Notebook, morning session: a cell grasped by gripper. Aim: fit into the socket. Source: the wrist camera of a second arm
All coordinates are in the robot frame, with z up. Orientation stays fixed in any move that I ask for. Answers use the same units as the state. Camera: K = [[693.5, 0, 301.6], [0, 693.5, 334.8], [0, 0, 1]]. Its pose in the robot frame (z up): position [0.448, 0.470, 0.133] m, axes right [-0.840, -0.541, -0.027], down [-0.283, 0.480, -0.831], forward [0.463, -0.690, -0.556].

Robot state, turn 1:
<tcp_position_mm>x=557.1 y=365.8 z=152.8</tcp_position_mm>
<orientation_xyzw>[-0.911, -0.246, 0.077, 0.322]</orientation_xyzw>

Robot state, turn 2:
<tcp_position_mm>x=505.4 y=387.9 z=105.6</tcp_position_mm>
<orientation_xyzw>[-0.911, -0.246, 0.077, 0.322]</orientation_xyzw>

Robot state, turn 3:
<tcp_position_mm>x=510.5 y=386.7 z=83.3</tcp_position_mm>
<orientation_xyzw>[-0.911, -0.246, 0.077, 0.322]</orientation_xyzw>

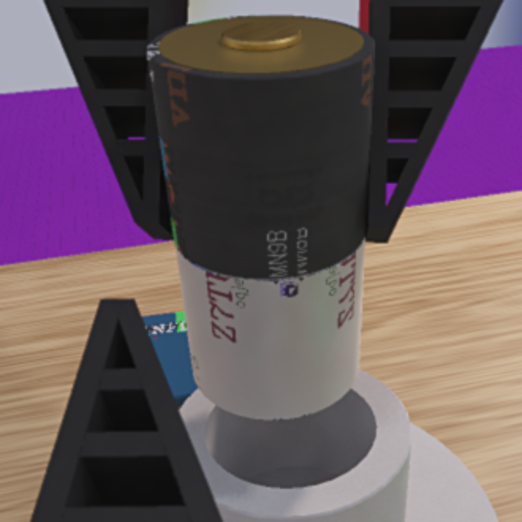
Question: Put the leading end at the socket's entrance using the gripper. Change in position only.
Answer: x=-4.7 y=2.6 z=-12.2
